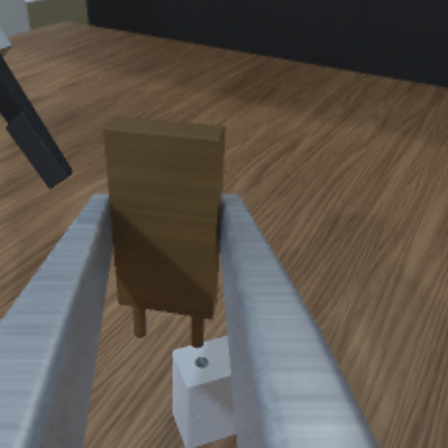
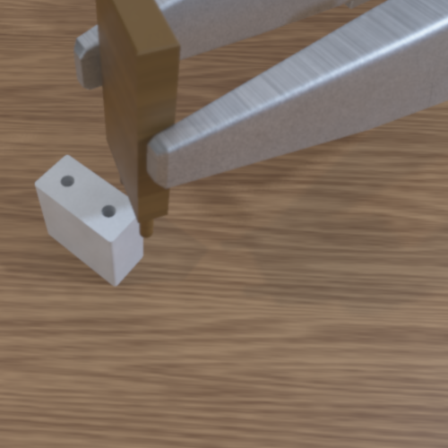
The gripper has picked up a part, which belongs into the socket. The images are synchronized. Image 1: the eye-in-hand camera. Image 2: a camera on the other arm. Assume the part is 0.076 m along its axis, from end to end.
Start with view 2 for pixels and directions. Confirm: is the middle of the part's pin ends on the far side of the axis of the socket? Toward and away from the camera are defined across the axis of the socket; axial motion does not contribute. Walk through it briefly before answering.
View 2: tip at [135, 206], socket at [87, 195]
View 1: tip at [168, 339], socket at [227, 355]
Let g be the gap along the axis, d the offset away from view 2's camera, and s the offset to the right in view 2
s ≈ 15.0 mm
In view 2 it looks -5.2 mm out along the axis: 0.55 g + 0.84 d - 0.06 s = -5.2
In view 1 it looks 3.1 mm out along the axis: 0.66 g - 0.23 d - 0.71 s = 3.1
Solving: g = 15.5 mm, d = -15.3 mm
Answer: no
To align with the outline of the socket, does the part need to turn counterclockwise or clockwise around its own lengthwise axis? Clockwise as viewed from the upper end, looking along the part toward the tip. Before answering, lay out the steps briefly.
Across its tip, its midline runs from [129, 207] to [142, 204]
Matched to the socket, that would run from [131, 210] to [140, 201]
So it's rolled about 32° clockwise
Answer: counterclockwise
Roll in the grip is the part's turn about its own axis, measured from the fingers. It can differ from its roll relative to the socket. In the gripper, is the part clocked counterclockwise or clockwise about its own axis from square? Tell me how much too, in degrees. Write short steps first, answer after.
Across its tip, its midline runs from [129, 207] to [142, 204]
Square in the fingers, that would run from [130, 209] to [141, 203]
So it's rolled about 13° clockwise
Answer: 13° clockwise
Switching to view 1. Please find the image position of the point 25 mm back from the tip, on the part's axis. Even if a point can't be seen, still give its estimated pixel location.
[167, 281]
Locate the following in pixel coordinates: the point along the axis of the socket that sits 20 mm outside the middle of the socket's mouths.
[229, 313]
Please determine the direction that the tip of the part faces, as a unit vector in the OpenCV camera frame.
[0.00, 0.85, 0.52]
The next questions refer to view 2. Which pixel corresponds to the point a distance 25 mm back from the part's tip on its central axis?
[135, 156]
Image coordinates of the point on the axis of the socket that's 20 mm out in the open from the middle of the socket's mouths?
[82, 161]
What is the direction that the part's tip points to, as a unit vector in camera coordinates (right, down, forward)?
[0.02, 0.62, 0.79]
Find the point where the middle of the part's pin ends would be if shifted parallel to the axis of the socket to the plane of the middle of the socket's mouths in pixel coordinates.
[136, 231]
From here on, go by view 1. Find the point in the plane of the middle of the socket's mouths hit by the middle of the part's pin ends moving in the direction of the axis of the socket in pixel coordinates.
[169, 371]
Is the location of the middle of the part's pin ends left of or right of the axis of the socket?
left
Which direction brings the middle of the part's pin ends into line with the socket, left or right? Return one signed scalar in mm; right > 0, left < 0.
+19.9
